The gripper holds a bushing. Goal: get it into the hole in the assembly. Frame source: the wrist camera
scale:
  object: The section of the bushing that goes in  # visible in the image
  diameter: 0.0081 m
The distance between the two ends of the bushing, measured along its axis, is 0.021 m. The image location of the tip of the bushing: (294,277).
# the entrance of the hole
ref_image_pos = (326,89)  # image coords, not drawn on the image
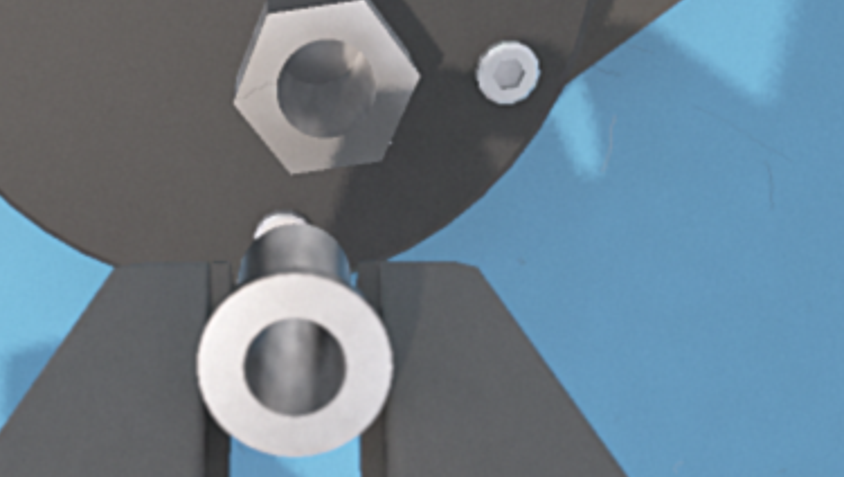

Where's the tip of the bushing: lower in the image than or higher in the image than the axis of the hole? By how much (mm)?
3.3 mm lower
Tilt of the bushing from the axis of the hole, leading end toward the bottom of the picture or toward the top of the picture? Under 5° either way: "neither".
down
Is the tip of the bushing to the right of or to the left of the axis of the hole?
left
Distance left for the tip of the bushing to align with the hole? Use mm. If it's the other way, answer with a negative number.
-4.0
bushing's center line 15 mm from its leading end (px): (294,339)
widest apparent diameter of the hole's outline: 100 px
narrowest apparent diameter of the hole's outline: 98 px
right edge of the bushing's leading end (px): (349,278)
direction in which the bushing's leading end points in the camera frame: [0.03, -0.31, 0.95]
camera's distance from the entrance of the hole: 13.0 cm
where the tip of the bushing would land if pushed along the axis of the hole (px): (287,120)
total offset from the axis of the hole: 5.2 mm
